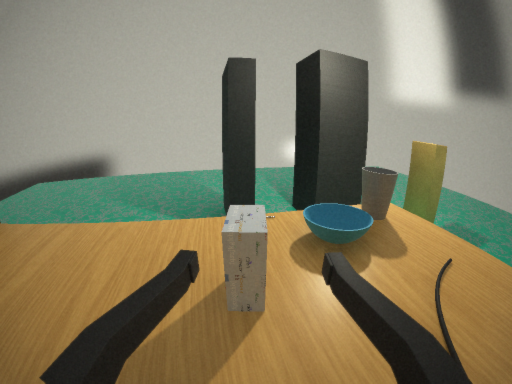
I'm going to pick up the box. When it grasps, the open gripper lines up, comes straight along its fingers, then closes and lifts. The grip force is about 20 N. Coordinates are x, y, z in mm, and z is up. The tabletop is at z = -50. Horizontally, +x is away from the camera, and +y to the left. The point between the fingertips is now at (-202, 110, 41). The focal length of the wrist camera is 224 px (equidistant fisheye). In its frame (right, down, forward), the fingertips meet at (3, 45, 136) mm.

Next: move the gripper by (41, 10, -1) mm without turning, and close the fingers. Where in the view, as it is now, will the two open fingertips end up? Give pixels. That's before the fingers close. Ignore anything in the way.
(198, 233) and (297, 235)

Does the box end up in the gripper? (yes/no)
no
